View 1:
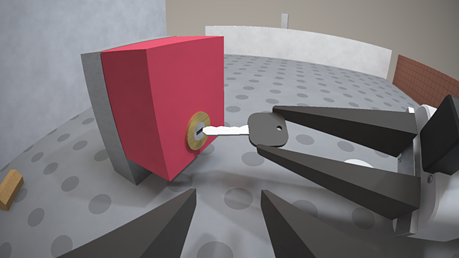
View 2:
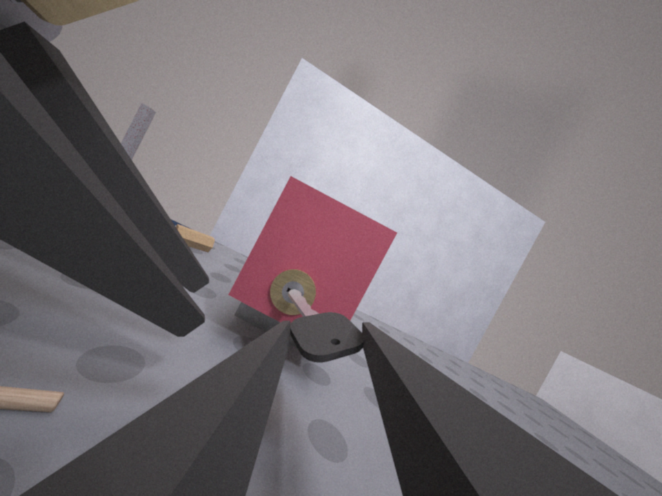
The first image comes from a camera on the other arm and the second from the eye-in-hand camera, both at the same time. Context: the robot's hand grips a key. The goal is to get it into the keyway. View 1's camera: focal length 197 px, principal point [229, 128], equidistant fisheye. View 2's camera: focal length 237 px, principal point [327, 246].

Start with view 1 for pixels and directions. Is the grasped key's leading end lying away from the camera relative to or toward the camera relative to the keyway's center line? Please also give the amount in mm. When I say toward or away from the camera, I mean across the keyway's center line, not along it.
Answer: toward, 1.0 mm
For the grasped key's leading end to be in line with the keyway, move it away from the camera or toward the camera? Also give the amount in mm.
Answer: away, 1.0 mm
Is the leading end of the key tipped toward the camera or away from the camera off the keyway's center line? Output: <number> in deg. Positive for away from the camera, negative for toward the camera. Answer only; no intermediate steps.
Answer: -24
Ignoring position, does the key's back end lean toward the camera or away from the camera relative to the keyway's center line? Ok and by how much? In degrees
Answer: away, 24°
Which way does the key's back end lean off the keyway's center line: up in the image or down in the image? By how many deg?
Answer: up, 18°
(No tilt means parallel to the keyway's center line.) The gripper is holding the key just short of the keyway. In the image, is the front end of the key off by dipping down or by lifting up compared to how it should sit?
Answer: down
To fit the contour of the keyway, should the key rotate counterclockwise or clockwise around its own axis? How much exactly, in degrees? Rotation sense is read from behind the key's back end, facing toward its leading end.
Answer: clockwise, 27°
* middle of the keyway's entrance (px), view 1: [199, 131]
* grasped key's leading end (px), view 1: [202, 130]
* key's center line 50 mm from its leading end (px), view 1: [274, 129]
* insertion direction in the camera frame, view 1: [-0.89, -0.24, 0.40]
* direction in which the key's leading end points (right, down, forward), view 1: [-1.00, 0.02, -0.02]
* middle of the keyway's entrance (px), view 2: [293, 292]
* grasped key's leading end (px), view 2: [292, 291]
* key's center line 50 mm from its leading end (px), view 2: [331, 340]
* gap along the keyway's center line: 3.0 mm
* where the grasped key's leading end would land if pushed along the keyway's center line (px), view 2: [293, 290]
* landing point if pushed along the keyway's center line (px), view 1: [199, 129]
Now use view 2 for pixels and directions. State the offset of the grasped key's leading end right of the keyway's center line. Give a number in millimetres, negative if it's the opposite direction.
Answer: +0.4
